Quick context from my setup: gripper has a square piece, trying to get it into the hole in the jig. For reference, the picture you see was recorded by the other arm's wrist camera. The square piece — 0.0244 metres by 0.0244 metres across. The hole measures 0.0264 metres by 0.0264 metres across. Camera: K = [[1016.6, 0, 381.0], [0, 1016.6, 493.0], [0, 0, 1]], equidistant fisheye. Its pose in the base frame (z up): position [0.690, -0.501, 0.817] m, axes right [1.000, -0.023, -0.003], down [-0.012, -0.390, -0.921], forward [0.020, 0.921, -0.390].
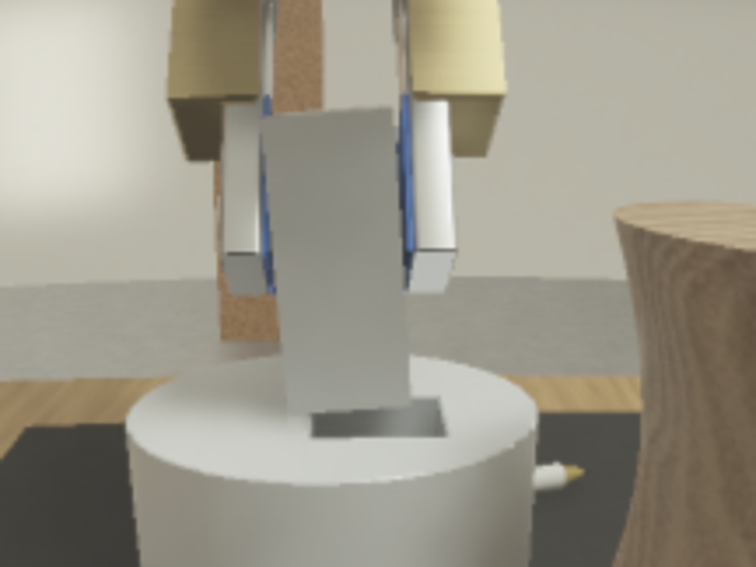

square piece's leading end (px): (350, 391)
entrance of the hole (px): (377, 414)
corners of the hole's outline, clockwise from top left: (314, 396), (437, 394), (447, 436), (309, 437)
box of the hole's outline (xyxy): [309, 394, 447, 437]
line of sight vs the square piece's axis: 73 deg
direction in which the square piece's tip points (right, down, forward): [0.07, 0.92, 0.39]
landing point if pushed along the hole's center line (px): (351, 406)
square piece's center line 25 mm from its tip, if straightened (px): (349, 273)
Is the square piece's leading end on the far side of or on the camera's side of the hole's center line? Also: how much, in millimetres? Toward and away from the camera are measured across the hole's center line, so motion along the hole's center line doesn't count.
Hard to tell from this view: probably between 2.0 mm to the camera's side and 8.0 mm to the far side. I'd look again from closer, or from another side.
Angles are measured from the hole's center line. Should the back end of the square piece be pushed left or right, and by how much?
Right, 4°
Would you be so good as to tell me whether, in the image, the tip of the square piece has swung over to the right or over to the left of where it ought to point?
It has swung 4° over to the right.
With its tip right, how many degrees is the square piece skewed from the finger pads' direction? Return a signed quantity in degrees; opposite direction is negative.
4
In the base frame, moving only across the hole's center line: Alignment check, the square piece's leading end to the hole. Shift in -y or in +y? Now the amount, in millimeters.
Unclear from this view: probably between 12.0 mm -y and 2.0 mm -y. I'd look again from closer, or from another side.
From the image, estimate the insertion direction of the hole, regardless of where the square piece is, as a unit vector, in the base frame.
[0.00, 0.00, -1.00]
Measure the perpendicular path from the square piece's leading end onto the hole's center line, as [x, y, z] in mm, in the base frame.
[5.3, -5.9, 0.0]
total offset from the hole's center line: 7.9 mm
